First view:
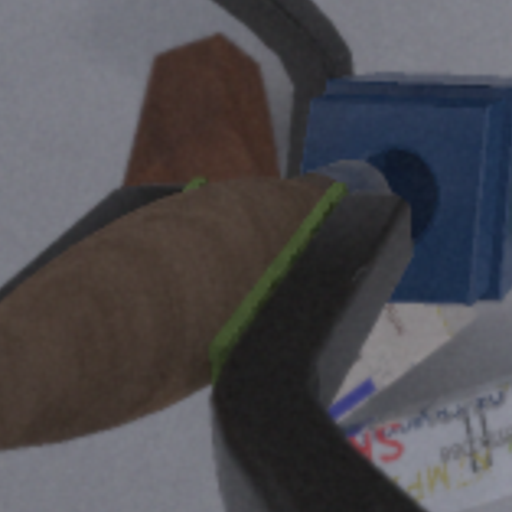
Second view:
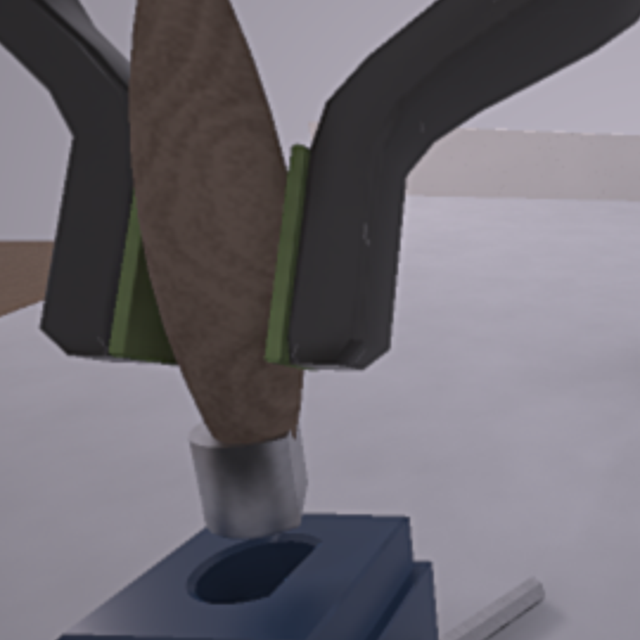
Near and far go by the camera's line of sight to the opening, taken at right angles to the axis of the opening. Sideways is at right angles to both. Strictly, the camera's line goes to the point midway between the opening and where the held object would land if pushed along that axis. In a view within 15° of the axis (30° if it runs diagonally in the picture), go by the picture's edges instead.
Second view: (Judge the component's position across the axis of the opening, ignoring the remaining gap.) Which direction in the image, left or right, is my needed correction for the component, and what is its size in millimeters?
Left, 2 mm
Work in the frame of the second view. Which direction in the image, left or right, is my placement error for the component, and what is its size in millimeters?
Right, 2 mm
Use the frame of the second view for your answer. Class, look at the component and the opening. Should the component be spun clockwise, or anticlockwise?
clockwise
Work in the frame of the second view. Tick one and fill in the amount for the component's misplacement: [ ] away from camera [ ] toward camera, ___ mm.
Toward camera, 1 mm
